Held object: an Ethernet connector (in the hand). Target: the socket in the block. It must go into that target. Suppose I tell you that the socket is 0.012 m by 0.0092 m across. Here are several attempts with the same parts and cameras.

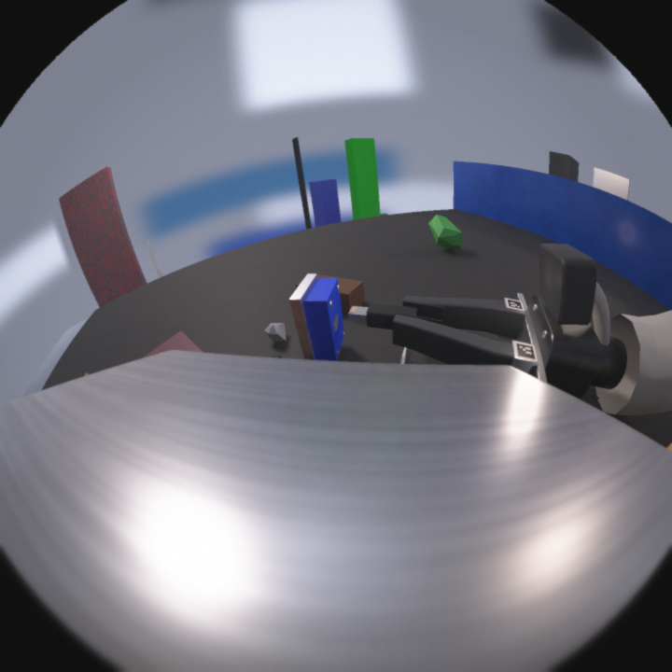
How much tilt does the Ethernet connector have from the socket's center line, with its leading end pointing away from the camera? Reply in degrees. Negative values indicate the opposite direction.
7
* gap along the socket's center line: 9 mm

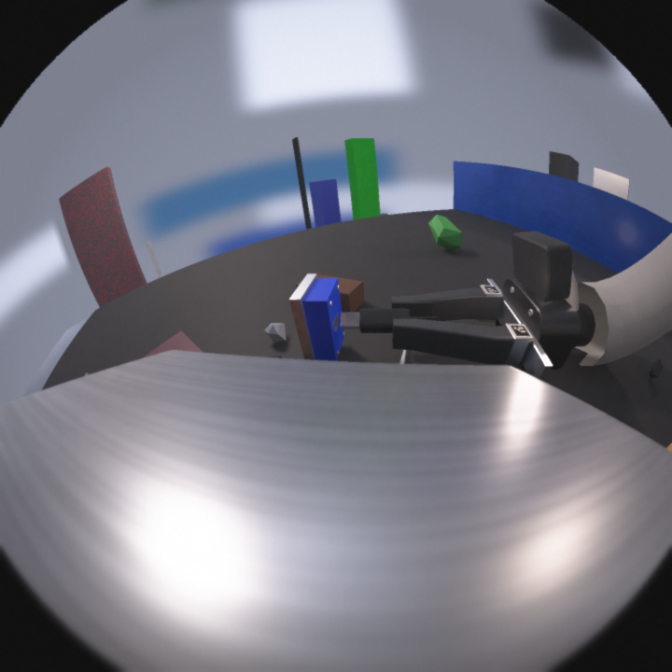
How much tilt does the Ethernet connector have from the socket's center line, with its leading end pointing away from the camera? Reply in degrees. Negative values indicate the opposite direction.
-3
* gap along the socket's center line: 3 mm

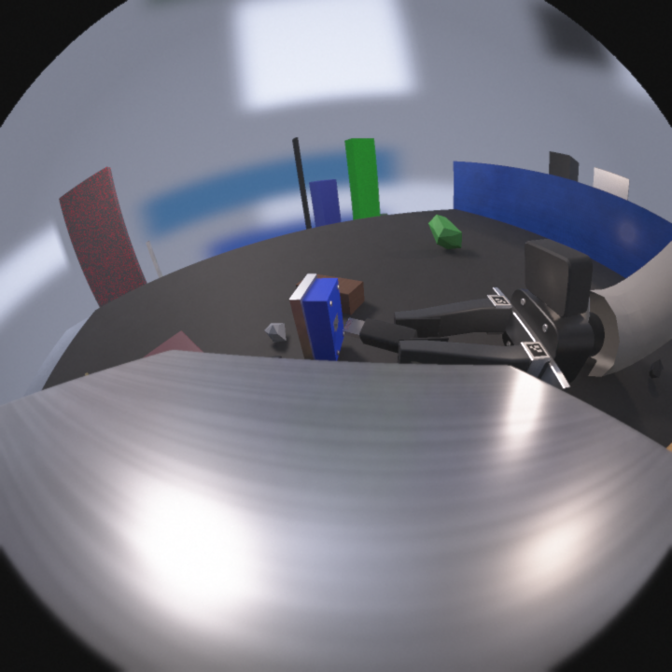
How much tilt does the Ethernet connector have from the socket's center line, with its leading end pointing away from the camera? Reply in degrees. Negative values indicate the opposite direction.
17
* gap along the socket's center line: 9 mm

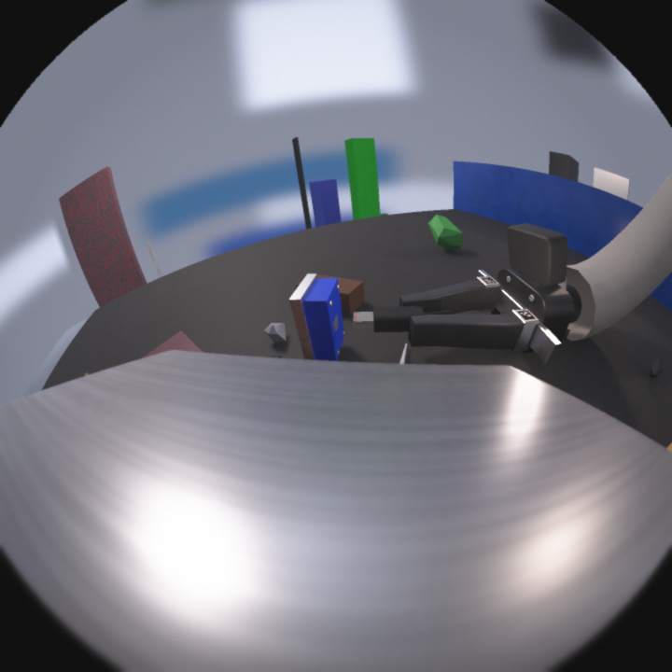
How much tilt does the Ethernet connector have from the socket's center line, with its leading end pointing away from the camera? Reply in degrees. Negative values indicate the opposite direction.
-6
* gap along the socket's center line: 13 mm

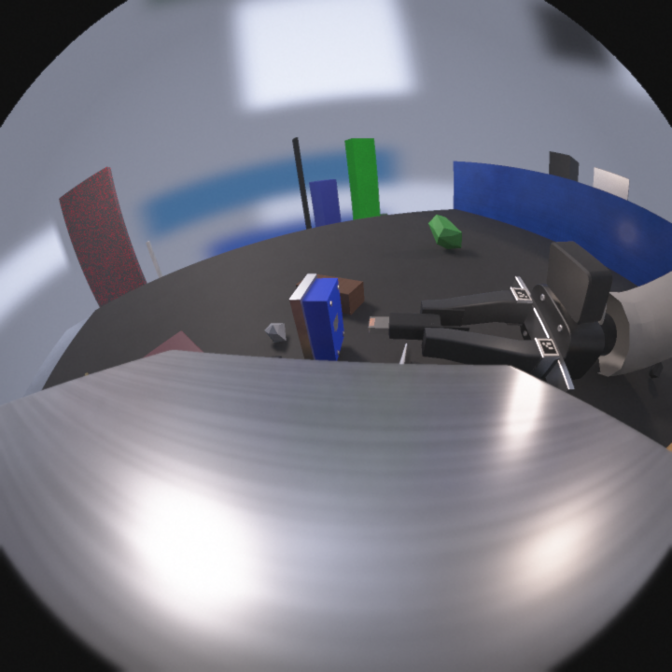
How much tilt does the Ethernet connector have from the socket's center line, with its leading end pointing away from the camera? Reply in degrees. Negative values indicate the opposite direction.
3
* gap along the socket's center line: 26 mm

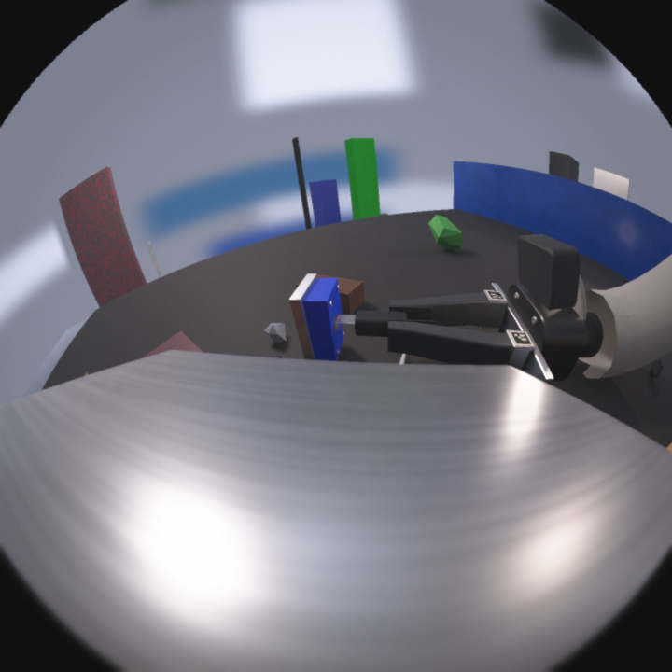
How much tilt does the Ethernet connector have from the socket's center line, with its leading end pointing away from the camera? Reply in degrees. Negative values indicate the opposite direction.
0
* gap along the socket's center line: 1 mm

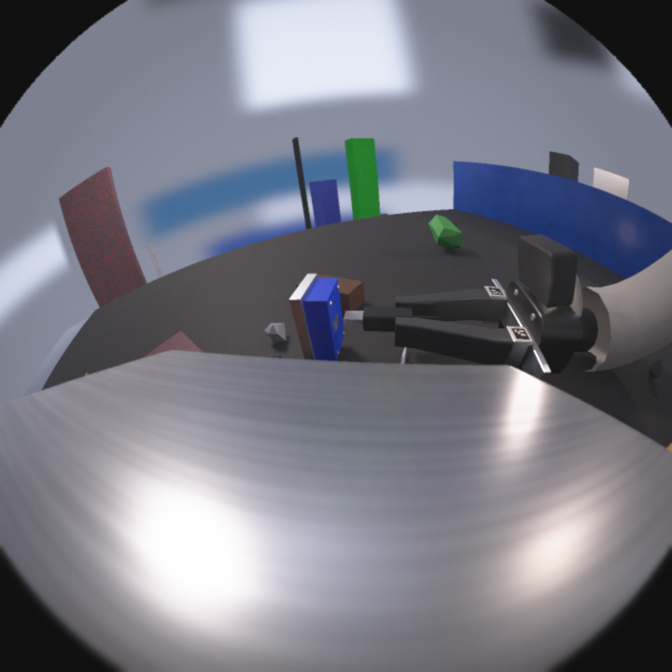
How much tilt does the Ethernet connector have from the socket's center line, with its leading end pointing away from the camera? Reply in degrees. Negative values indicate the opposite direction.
-1
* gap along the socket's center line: 5 mm

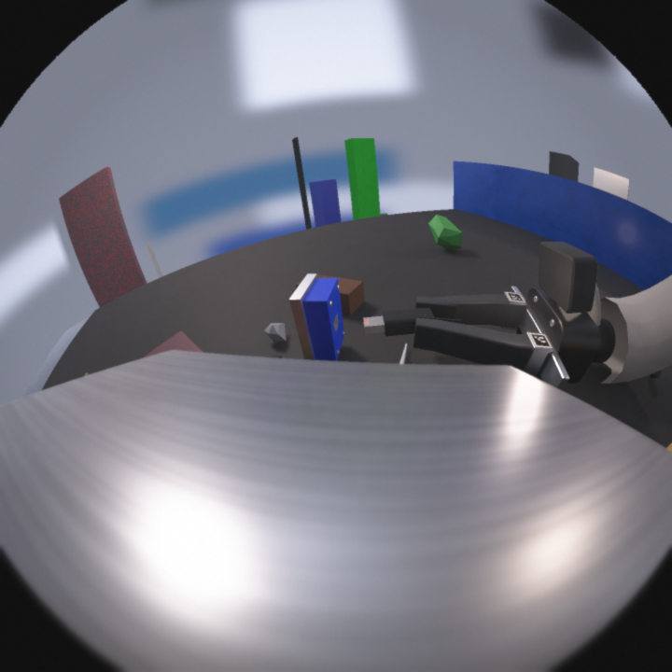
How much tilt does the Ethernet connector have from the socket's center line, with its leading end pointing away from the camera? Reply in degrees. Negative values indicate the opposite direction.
-8
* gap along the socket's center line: 21 mm
